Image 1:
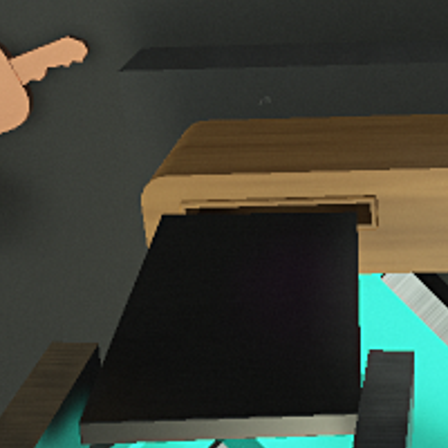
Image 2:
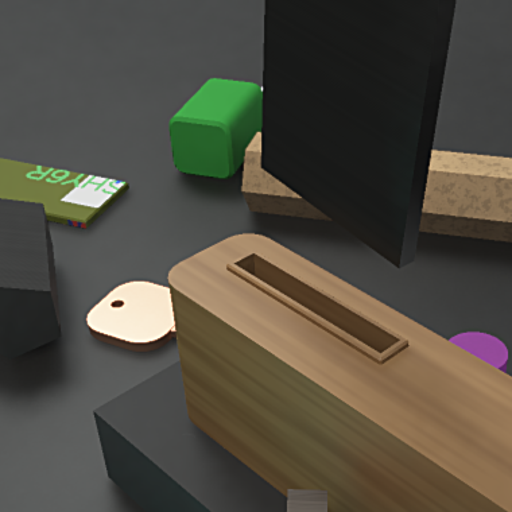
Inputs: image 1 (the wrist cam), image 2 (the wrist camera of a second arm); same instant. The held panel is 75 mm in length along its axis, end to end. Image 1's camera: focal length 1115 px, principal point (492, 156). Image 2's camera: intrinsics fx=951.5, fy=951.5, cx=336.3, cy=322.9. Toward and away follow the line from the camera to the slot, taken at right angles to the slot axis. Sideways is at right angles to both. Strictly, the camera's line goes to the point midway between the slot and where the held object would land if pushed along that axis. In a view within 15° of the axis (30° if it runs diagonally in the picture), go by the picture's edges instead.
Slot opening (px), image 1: (279, 216)
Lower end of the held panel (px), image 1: (261, 221)
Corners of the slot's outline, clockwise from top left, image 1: (184, 208), (370, 202), (372, 225), (187, 230)
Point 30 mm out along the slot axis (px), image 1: (254, 279)
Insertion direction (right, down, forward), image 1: [-0.02, -0.35, 0.94]
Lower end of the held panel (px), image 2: (333, 212)
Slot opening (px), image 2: (312, 299)
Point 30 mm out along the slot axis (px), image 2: (308, 159)
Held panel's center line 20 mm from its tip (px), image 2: (341, 116)
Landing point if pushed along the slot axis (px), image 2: (334, 285)
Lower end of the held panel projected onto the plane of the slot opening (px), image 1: (274, 190)
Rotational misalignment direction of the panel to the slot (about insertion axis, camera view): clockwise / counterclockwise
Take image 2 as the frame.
clockwise
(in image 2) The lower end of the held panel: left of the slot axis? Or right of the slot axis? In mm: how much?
4.3 mm right
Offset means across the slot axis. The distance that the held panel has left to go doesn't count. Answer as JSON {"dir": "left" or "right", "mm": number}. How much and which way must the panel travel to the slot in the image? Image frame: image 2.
{"dir": "left", "mm": 4.3}
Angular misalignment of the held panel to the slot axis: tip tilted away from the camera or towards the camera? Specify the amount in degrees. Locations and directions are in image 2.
3.8° away
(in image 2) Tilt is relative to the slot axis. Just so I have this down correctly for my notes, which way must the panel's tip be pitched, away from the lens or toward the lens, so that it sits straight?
Toward
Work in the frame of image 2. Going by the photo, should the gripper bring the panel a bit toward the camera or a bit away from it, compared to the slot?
A bit toward the camera, 4.6 mm.
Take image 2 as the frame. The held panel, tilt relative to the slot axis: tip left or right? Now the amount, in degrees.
4.7° left
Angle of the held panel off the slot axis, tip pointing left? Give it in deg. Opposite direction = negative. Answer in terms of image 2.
4.7
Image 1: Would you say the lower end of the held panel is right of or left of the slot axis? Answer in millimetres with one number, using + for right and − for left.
-3.1
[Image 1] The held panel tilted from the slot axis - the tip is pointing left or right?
Left
